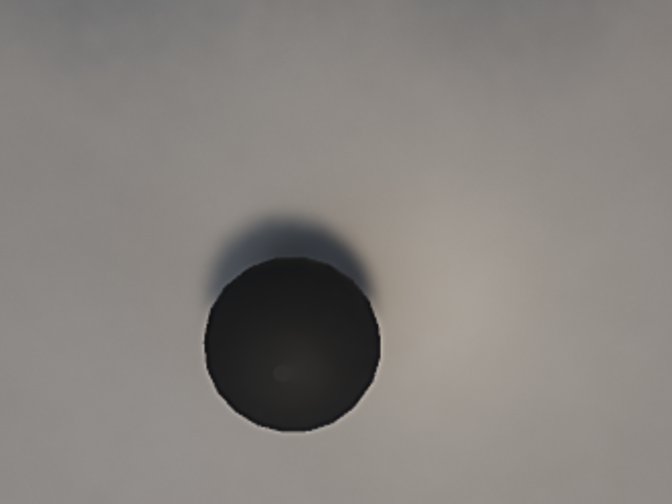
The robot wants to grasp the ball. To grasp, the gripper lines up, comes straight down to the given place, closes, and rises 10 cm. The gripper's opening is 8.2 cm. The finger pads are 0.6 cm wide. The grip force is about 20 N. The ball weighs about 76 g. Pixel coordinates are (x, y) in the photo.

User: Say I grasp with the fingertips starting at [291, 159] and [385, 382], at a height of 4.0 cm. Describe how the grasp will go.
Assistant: A finger catches its edge, and pushes it aside.
